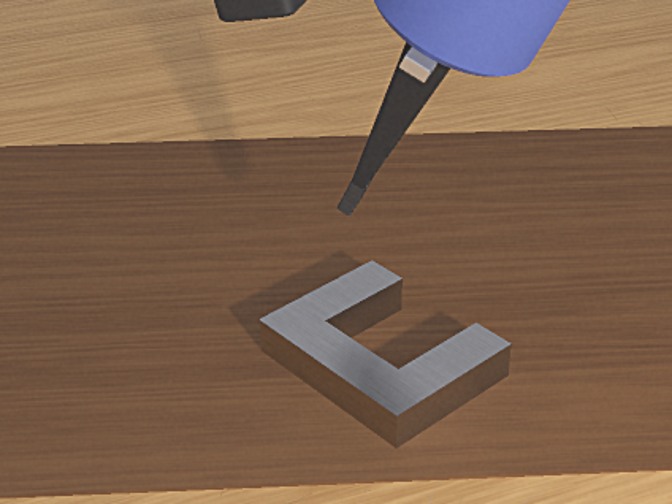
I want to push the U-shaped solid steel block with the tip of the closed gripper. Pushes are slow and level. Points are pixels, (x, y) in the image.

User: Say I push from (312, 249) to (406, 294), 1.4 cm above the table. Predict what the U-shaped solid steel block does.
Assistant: It slides, and turns clockwise by about 25° (seen from above).
